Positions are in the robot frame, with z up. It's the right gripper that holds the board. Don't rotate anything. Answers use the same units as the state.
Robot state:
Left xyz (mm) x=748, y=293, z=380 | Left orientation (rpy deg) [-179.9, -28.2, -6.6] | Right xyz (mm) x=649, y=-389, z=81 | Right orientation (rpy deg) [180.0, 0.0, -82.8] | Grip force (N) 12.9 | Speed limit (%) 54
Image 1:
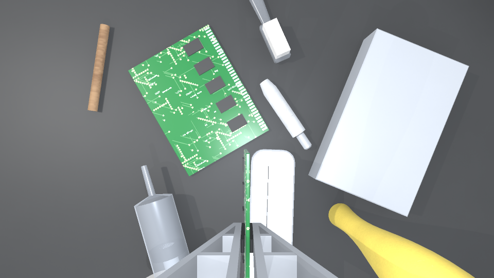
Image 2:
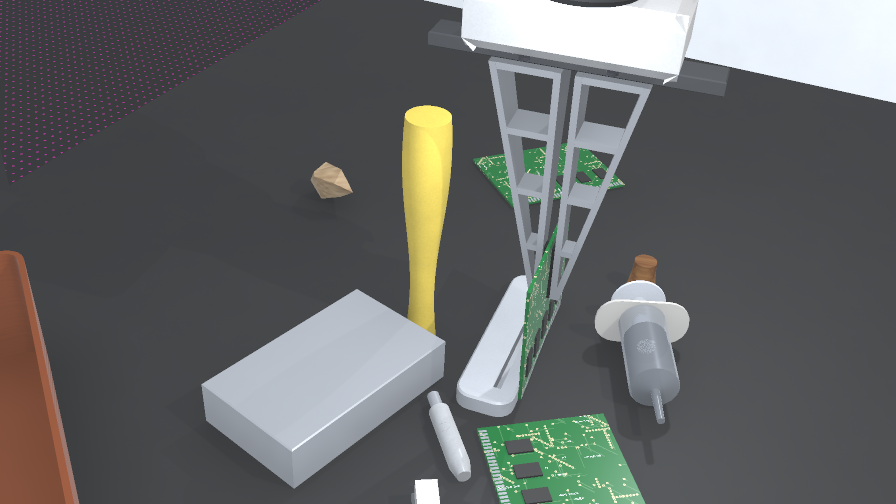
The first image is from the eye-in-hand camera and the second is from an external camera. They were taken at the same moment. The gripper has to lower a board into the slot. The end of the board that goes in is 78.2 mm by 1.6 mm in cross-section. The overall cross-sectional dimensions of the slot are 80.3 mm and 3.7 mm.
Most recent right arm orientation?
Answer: [180.0, 0.0, -82.8]
